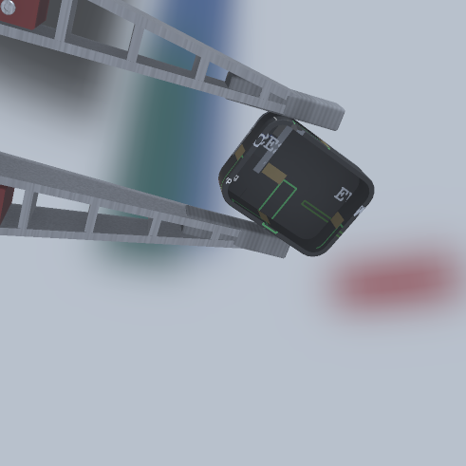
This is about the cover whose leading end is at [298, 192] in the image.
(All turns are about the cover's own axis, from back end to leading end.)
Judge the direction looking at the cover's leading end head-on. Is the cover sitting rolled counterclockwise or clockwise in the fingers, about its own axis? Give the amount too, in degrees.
clockwise, 18.5 degrees
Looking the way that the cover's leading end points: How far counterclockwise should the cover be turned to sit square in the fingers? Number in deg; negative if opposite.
-18.5
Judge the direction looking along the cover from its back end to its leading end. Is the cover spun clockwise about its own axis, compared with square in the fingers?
no
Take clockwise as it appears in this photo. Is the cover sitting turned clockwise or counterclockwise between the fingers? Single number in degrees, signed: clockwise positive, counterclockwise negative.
18.5
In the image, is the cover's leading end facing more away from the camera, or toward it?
toward
